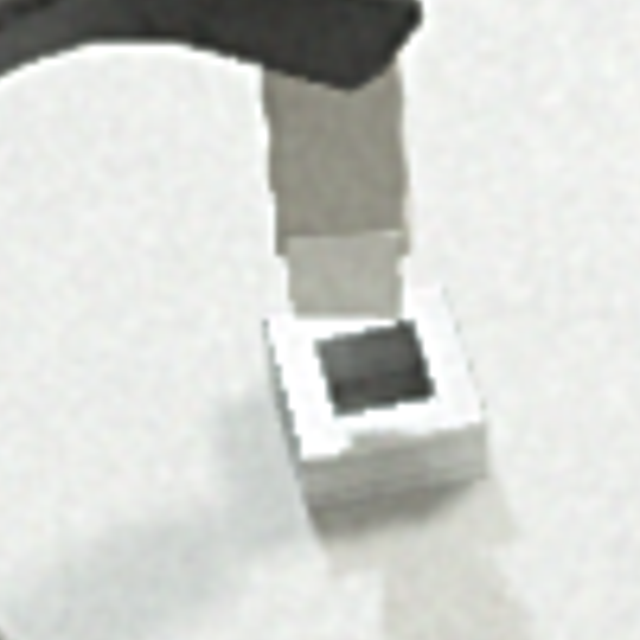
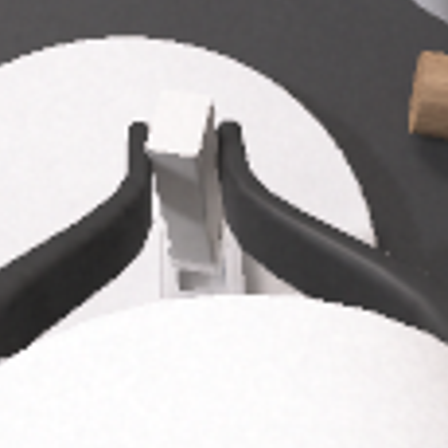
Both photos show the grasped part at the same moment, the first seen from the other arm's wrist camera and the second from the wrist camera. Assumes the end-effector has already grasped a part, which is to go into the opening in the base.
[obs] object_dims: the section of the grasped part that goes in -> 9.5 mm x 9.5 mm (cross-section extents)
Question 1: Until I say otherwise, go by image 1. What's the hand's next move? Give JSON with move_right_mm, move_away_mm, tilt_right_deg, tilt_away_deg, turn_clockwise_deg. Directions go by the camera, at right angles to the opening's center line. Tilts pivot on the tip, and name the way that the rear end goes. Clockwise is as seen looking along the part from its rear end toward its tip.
{"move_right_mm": 1.8, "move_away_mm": 0.2, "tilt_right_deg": 1, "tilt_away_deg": -4, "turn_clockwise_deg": -15}
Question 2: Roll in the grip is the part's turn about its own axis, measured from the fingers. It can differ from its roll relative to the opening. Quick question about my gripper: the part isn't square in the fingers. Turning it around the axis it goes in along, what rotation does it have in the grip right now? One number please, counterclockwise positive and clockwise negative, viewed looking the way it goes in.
-15°
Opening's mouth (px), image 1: (374, 368)
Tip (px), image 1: (349, 281)
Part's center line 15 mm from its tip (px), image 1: (339, 152)
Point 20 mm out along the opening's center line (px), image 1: (367, 217)
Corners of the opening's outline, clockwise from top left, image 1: (308, 338), (414, 317), (440, 399), (333, 421)
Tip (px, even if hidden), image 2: (201, 248)
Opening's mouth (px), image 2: (201, 266)
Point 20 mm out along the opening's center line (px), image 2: (201, 221)
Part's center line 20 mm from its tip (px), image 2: (193, 200)
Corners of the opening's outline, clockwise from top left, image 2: (176, 244), (224, 242), (227, 288), (178, 290)
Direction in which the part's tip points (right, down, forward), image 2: [0.09, 0.59, 0.80]
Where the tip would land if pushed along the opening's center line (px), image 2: (201, 274)
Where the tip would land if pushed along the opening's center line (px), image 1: (354, 371)
